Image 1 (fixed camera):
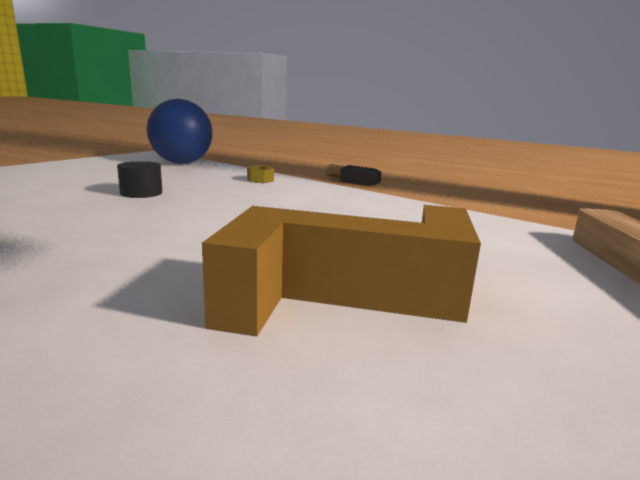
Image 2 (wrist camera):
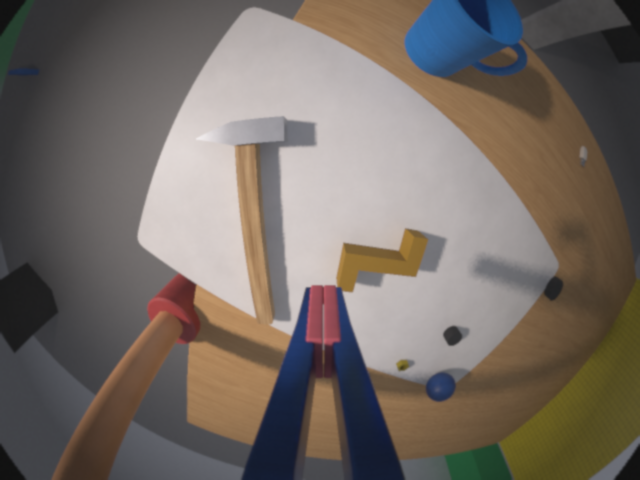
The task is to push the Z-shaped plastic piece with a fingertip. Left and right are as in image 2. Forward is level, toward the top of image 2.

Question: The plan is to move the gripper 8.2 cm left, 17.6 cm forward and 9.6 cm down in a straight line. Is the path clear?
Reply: Yes
